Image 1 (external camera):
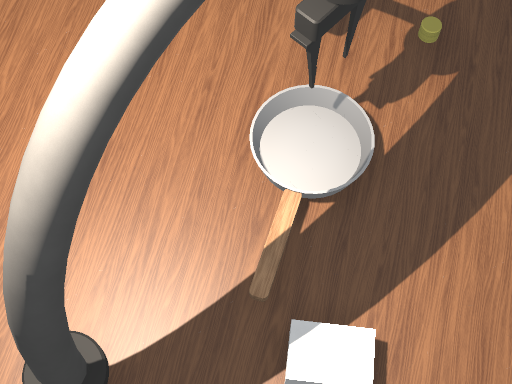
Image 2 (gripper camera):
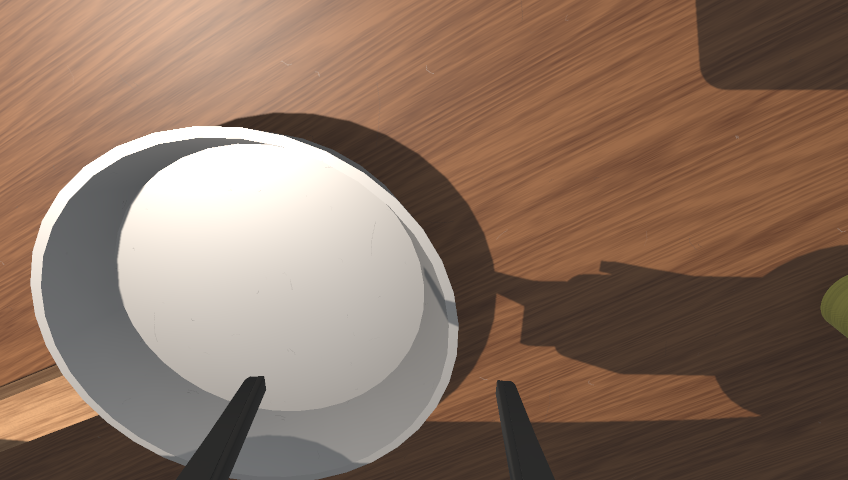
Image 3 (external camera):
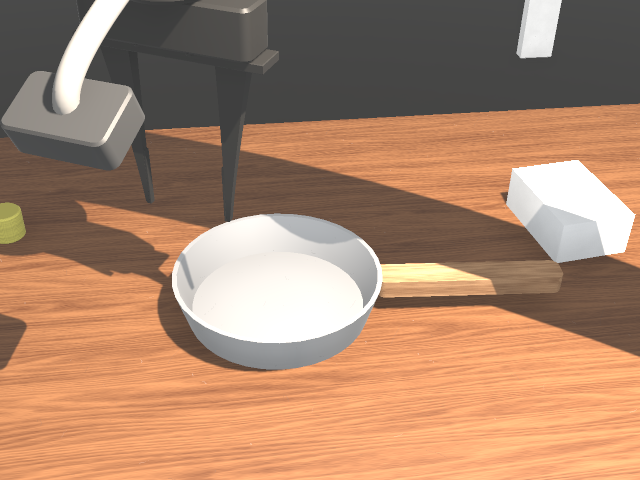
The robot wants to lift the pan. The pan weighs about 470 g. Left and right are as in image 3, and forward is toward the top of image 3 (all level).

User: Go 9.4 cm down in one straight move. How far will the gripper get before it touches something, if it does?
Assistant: About 8.5 cm
